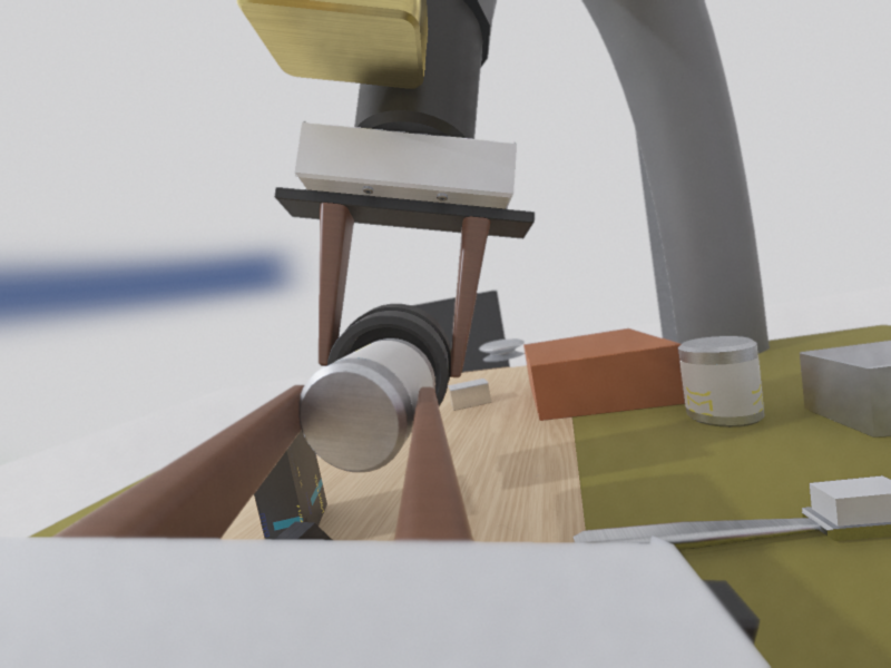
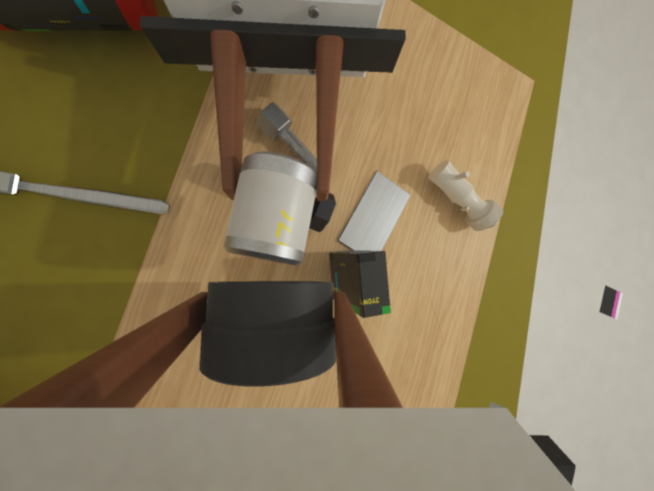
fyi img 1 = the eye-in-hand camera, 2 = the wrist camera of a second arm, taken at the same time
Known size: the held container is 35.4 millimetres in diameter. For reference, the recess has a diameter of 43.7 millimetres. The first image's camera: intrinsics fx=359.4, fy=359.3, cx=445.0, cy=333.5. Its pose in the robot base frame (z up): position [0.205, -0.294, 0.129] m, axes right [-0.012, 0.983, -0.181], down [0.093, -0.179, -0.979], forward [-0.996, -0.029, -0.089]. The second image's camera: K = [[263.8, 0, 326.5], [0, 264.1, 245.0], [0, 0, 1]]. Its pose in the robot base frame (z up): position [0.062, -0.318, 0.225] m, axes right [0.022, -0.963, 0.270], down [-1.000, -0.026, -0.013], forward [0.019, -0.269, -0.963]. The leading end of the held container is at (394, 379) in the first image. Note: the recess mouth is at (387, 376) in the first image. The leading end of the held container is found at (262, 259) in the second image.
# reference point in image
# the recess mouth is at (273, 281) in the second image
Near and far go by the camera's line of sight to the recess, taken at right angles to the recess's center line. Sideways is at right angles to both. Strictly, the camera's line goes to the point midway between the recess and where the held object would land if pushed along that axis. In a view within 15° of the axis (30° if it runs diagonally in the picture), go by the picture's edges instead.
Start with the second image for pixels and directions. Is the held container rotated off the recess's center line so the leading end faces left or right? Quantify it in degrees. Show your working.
Leading end at (262, 259)
30 mm back along its center line: (276, 196)
If it were straight, that would be at (264, 195)
The difference has a component of 11.7 px right
At about 2.18 px/mm, that's 11.7 / 2.18 = 5.4 mm
Its back end leans asin(5.4 / 30) = 10° that way, so its leading end points left
Final answer: Left, 10 degrees
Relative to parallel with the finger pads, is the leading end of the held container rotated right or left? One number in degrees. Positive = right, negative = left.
-11
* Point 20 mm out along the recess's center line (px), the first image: (379, 392)
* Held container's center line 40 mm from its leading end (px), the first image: (353, 416)
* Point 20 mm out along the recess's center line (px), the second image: (274, 238)
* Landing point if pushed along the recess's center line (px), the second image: (262, 281)
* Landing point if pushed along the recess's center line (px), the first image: (398, 371)
